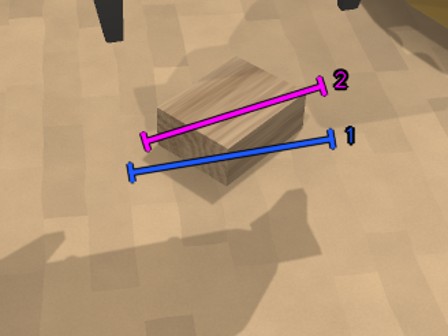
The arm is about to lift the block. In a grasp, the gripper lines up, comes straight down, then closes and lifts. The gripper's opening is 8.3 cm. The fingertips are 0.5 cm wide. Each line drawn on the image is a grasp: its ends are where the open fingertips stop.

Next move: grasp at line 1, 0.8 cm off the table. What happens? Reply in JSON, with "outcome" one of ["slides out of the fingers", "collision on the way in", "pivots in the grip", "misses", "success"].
{"outcome": "slides out of the fingers"}
